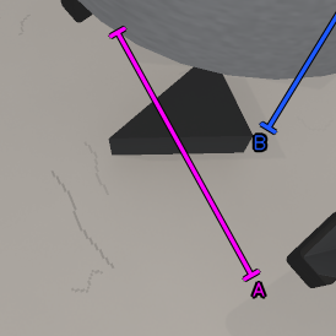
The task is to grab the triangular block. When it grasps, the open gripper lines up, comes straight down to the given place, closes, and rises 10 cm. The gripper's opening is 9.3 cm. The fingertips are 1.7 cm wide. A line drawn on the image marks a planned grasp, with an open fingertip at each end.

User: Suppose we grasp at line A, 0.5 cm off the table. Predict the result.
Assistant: It's held firmly, and lifts cleanly.
